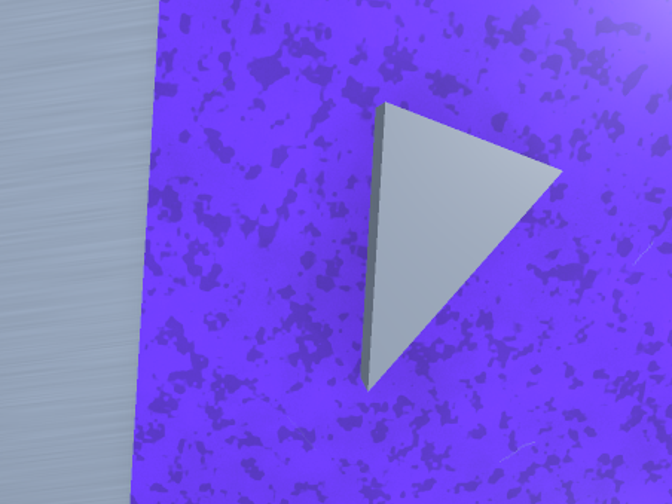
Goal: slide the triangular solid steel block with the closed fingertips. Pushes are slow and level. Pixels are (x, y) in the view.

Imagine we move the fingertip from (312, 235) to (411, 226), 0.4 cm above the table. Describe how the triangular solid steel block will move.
It slides along with almost no turn.

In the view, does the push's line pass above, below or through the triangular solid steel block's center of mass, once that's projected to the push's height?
Through it

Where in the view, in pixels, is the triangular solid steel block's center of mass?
(430, 225)

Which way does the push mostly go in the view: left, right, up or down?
right
